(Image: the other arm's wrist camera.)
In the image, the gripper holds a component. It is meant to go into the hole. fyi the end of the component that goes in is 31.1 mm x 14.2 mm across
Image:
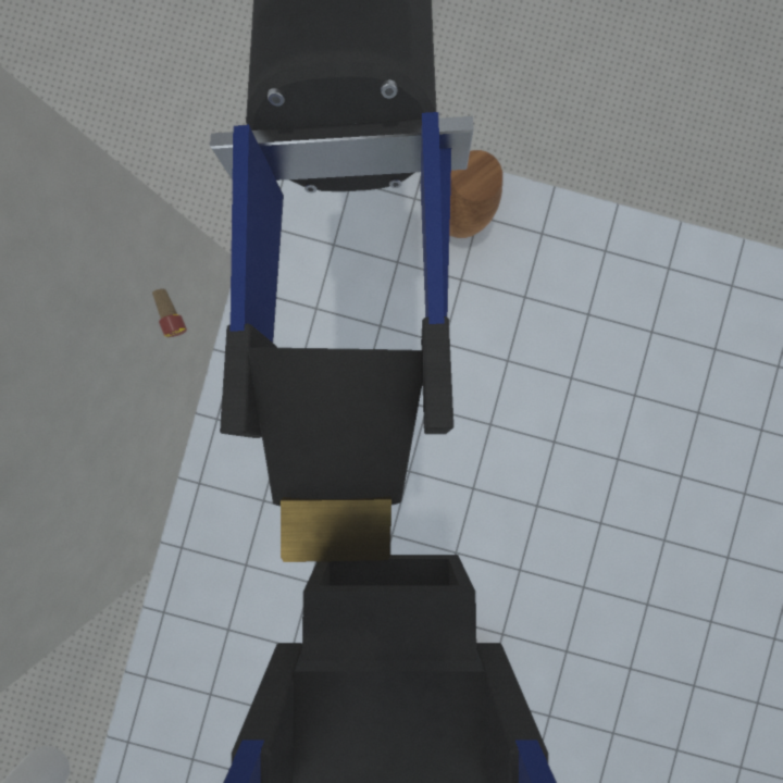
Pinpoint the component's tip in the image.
(337, 550)
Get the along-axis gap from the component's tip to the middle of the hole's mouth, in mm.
1.1
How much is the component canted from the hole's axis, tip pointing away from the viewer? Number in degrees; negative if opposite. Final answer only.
7
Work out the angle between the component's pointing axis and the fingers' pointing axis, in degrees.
15
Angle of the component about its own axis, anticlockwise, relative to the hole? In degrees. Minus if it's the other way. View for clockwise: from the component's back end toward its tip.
4
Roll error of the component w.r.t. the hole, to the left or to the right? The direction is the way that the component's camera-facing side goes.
right
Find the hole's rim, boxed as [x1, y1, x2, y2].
[319, 558, 459, 585]
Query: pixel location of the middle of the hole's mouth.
(389, 571)
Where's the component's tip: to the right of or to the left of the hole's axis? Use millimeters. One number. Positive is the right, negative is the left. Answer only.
-14.7
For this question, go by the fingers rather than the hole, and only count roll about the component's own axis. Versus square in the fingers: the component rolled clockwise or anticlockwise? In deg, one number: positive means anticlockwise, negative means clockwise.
8
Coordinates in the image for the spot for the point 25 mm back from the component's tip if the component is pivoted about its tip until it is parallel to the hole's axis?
(338, 466)
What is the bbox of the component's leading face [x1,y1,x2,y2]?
[283, 539, 387, 562]
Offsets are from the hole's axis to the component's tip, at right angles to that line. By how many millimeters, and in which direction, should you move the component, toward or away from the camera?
14.0 mm toward the camera
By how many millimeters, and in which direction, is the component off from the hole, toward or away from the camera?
14.0 mm away from the camera
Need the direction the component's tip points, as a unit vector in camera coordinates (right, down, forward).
[-0.02, 1.00, 0.05]
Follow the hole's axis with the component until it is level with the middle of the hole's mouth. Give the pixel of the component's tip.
(337, 553)
